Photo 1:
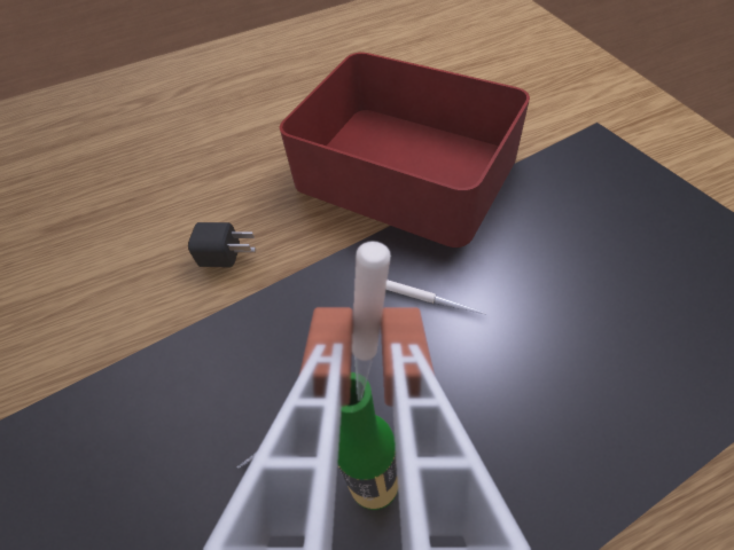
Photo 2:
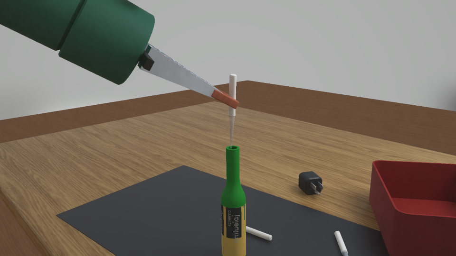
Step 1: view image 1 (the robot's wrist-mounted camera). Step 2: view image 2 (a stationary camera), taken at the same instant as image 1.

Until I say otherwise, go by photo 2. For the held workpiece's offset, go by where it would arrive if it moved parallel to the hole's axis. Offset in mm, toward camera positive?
4.6 mm
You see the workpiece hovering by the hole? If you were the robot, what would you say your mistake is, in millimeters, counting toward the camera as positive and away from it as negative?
+4.6 mm
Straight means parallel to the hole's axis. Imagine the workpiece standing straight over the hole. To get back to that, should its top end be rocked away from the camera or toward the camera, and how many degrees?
Away from the camera, 7 degrees.
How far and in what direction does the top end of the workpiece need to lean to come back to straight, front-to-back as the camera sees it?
7° away from the camera
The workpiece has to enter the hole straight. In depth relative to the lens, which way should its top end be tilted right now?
Away from the lens
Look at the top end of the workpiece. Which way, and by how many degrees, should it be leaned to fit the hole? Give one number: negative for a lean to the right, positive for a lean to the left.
+2°
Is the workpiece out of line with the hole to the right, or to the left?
left
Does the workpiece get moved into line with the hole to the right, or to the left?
right
